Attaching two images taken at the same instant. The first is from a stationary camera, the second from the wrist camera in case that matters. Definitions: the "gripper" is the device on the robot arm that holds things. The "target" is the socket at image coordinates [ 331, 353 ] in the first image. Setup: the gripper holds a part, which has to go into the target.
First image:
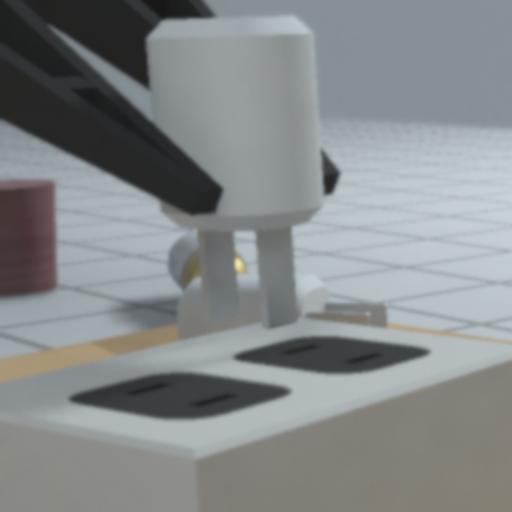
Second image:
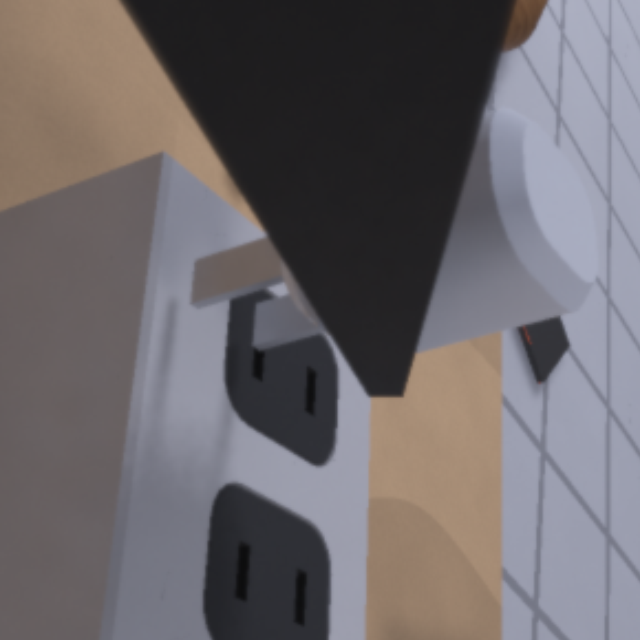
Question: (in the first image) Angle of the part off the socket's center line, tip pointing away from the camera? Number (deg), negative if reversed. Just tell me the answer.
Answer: -1

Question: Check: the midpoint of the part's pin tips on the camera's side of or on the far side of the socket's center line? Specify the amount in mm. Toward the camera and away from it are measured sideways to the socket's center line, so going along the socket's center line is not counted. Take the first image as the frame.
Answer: Far side, 13.2 mm

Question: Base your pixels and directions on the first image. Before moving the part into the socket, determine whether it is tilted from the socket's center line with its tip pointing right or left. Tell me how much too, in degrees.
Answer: Right, 1°

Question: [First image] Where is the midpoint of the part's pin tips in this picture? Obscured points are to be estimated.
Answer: (250, 322)

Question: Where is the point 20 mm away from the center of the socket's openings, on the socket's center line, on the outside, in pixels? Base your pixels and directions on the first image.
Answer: (325, 222)

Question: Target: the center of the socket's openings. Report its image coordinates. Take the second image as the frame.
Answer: (285, 373)

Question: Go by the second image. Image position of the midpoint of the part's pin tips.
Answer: (225, 307)

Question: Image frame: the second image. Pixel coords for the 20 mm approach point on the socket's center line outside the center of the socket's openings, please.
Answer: (410, 340)

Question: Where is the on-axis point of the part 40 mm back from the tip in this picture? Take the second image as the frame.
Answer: (505, 221)

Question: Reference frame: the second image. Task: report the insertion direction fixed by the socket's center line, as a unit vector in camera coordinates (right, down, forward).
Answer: [-0.88, 0.25, 0.41]

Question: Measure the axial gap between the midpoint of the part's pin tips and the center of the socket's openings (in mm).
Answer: 2.9 mm

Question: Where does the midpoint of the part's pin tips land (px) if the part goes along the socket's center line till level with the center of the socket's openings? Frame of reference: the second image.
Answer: (207, 312)

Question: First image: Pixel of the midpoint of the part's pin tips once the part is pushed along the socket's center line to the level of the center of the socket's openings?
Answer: (251, 340)
